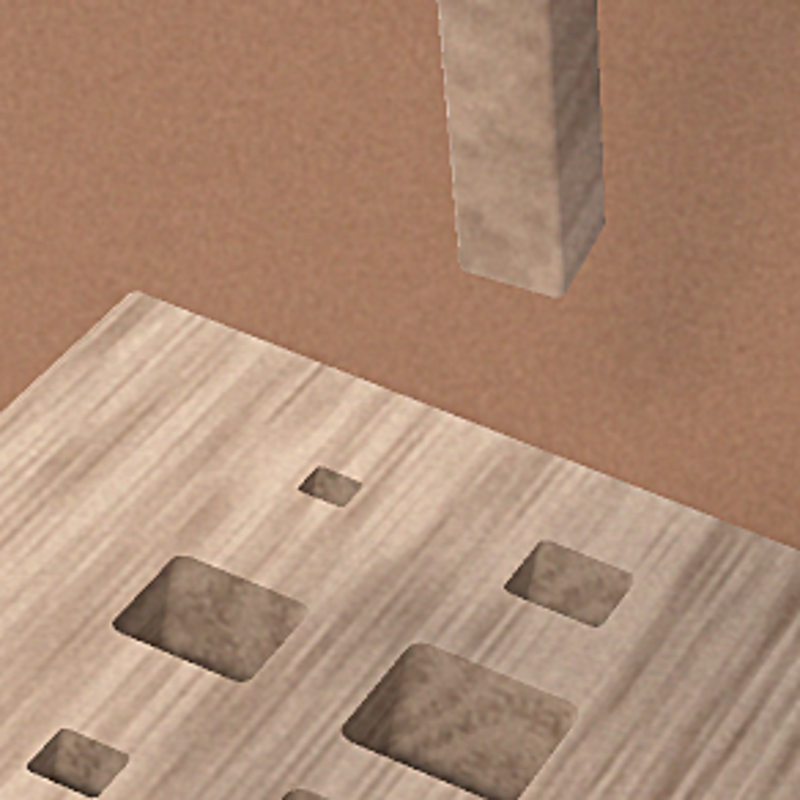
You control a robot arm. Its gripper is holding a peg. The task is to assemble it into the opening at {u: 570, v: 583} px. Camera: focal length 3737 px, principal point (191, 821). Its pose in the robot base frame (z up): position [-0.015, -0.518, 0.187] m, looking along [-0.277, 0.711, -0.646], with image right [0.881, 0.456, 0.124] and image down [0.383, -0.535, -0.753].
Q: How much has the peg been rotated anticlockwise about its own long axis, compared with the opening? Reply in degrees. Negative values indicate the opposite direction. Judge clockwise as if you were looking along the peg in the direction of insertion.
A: 1

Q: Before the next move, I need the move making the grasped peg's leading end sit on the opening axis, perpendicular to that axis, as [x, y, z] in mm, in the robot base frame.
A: [4.7, 12.8, 0.0]

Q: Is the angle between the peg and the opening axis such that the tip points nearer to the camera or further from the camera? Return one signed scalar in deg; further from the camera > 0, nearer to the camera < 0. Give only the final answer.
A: 18

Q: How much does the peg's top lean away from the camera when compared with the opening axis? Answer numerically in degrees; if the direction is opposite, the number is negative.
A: -18

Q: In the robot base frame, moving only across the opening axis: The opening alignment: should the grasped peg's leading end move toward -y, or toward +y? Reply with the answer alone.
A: +y

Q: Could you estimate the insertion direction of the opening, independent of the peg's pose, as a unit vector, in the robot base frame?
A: [0.00, 0.00, -1.00]

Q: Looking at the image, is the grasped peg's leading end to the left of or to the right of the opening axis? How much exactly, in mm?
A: 8 mm left

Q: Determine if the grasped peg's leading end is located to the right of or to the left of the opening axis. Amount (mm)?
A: 8 mm left

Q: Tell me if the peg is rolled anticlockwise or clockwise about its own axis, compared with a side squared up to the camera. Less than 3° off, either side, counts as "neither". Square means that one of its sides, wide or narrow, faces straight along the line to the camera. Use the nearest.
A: Clockwise

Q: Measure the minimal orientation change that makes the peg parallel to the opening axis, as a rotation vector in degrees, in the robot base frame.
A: [-20, 5, 0]

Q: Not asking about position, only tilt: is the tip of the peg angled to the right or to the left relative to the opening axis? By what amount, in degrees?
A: 10° right

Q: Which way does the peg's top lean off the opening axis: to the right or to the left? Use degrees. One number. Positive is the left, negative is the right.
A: 10

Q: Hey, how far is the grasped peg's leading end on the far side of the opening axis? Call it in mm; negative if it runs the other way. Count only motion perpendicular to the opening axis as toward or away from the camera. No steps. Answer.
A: -11

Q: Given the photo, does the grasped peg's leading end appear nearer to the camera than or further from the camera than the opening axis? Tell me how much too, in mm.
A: 11 mm nearer

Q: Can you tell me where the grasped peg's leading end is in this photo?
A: (532, 244)

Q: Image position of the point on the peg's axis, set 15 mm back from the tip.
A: (522, 85)

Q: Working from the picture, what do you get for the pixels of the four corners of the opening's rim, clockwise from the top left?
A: (542, 537), (639, 576), (599, 629), (500, 589)

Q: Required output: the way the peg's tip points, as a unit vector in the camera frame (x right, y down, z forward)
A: [0.12, 0.56, 0.82]

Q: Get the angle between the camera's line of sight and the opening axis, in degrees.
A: 54

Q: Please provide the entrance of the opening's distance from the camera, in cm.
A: 28.6 cm

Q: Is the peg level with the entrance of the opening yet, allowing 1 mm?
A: No

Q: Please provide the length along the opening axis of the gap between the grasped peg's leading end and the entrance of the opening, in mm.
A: 35

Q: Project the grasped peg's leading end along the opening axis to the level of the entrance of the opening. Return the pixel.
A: (446, 644)

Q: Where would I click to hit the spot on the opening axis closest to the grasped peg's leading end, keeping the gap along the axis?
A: (664, 189)
